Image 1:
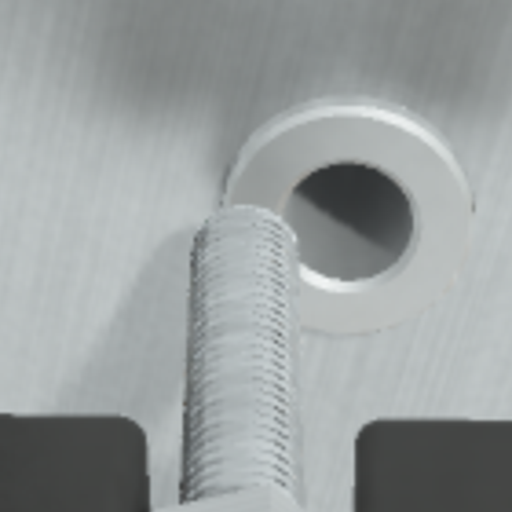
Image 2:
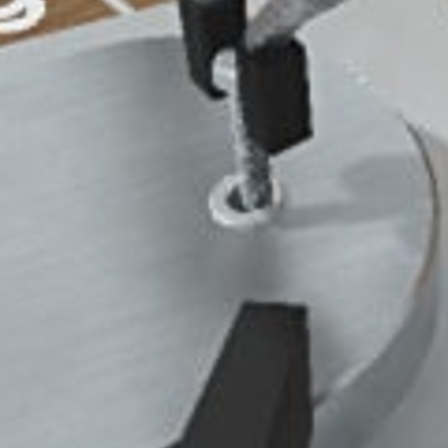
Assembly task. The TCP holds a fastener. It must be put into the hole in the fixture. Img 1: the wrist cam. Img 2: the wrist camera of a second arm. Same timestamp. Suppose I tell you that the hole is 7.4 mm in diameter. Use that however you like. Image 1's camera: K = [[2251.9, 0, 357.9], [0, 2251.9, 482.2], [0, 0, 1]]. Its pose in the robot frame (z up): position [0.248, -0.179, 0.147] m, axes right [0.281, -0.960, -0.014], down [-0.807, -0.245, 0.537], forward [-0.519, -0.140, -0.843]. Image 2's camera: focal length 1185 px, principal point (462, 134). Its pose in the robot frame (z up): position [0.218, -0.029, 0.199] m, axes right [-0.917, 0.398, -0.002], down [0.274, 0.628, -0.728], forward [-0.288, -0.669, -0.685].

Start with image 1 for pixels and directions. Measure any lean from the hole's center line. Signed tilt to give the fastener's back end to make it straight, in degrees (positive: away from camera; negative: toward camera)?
-4.2°

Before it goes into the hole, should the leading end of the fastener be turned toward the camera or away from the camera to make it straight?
away

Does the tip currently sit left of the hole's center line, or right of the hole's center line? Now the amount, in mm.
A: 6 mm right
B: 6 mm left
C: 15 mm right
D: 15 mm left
B

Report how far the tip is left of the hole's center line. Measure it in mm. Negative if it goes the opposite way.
+6

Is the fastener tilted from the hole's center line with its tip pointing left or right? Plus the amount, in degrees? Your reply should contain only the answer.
left, 3.2 degrees

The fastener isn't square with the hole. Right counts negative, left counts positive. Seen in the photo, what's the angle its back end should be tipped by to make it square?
3.2°
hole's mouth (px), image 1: (347, 226)
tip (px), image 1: (245, 249)
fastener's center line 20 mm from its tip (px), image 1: (242, 464)
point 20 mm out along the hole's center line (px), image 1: (340, 406)
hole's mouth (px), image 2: (246, 196)
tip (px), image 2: (257, 200)
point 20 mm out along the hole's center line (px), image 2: (232, 121)
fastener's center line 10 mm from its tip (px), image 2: (253, 160)
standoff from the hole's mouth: 4 mm
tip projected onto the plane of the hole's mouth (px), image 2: (260, 213)
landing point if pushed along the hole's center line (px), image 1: (248, 219)

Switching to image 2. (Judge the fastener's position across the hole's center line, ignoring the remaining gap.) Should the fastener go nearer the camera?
No

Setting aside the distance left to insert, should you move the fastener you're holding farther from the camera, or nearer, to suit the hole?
Farther
